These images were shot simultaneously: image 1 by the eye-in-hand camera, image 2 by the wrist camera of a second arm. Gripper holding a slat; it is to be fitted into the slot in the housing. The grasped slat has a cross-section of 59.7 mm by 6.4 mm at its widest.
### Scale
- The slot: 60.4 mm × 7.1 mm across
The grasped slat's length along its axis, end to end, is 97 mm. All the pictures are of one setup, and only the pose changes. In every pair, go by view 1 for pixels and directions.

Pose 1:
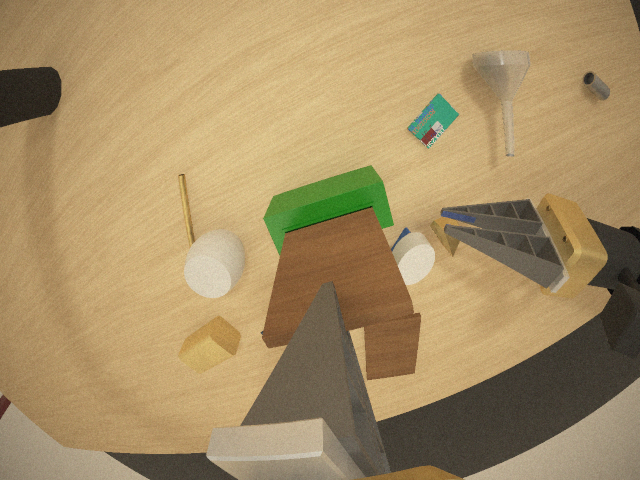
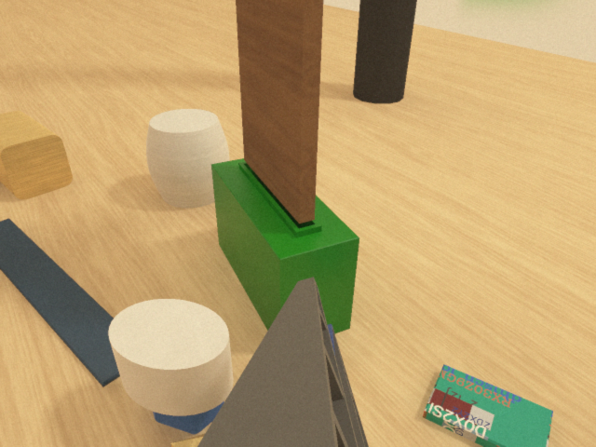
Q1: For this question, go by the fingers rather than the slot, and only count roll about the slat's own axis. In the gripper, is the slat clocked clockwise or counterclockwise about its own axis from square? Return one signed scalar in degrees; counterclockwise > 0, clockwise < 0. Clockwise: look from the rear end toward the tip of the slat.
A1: 0
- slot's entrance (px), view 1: [329, 223]
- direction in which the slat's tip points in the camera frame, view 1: [0.00, -0.45, 0.89]
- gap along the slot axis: 1.8 mm

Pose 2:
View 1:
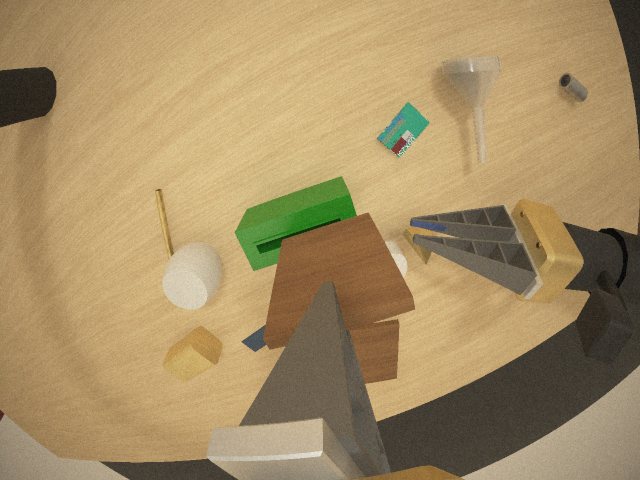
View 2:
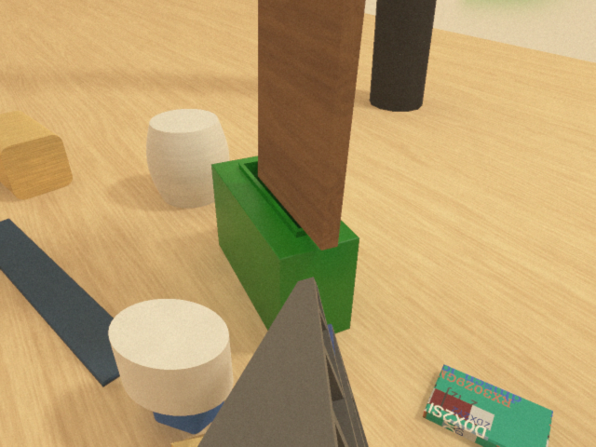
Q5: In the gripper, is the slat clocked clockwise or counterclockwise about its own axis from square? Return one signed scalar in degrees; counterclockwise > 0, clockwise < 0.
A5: 0
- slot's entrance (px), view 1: [298, 236]
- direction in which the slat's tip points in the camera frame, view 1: [-0.03, -0.40, 0.91]
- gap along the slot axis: 2.5 mm

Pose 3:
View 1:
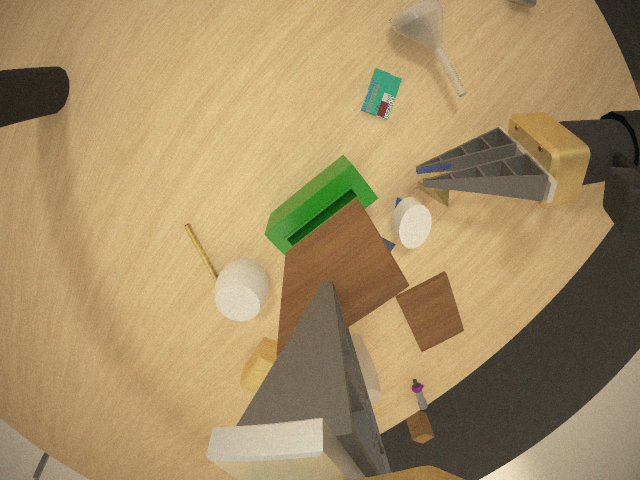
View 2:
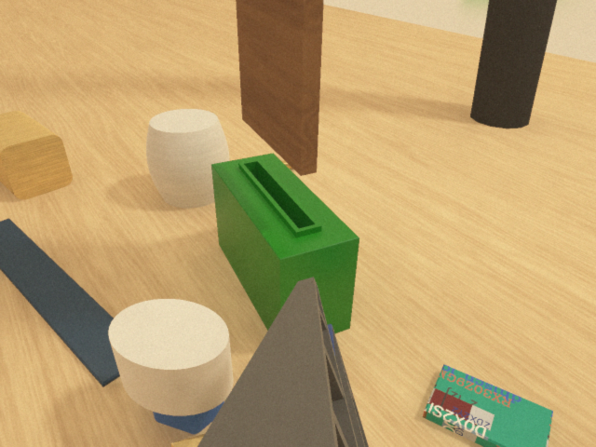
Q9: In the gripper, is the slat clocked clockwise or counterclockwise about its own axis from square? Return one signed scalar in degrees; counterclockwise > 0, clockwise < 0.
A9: +21
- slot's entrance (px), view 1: [321, 217]
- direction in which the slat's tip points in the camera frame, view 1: [-0.06, -0.41, 0.91]
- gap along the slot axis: 21.6 mm

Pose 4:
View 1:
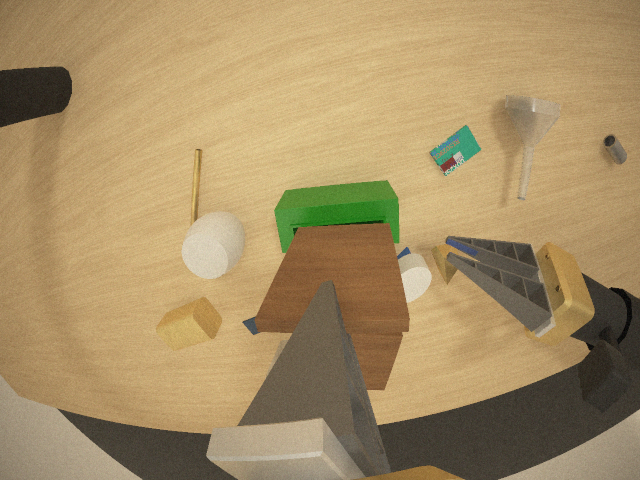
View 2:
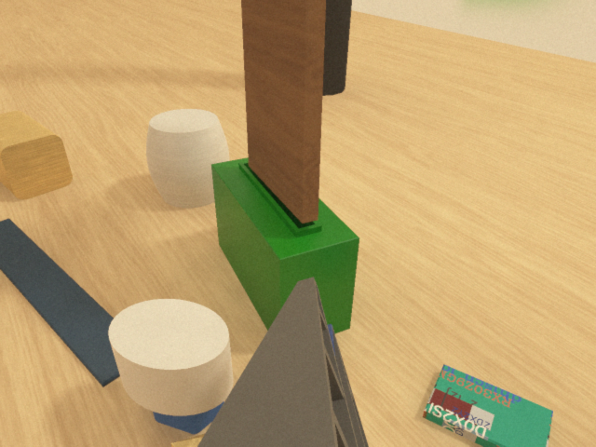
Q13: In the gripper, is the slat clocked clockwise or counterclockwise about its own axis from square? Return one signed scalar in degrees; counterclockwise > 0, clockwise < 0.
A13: -12
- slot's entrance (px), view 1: [338, 228]
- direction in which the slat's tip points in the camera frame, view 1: [0.12, -0.42, 0.90]
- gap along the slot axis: 2.2 mm

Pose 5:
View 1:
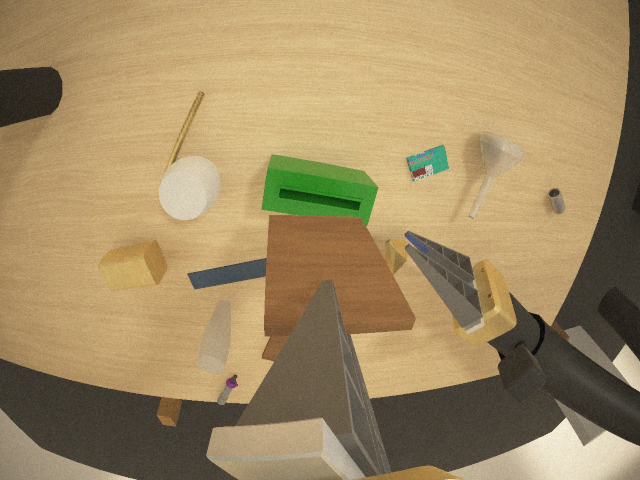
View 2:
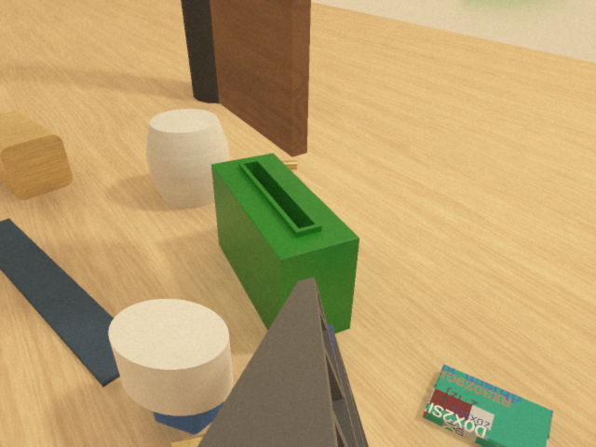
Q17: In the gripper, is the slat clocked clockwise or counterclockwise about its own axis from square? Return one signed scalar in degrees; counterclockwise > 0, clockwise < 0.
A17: -23
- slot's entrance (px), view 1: [320, 199]
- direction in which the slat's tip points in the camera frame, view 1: [-0.12, -0.49, 0.87]
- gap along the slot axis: 28.0 mm

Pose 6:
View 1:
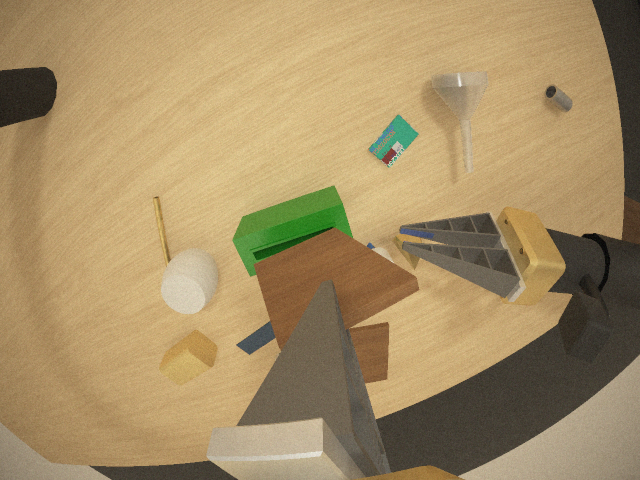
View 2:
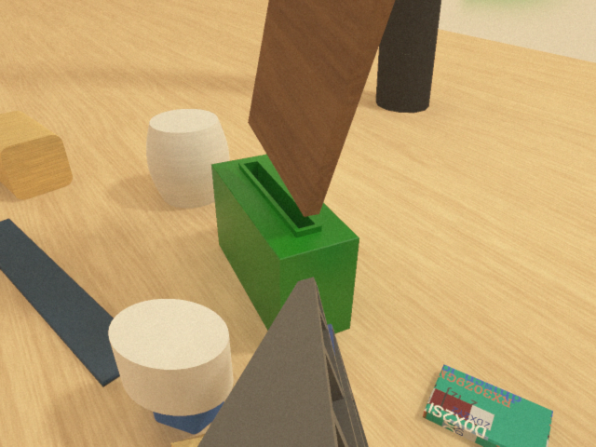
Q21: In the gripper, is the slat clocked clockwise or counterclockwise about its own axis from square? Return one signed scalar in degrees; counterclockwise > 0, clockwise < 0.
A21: -1
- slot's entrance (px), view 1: [293, 243]
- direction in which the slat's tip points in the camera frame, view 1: [-0.29, -0.24, 0.93]
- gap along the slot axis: 13.0 mm
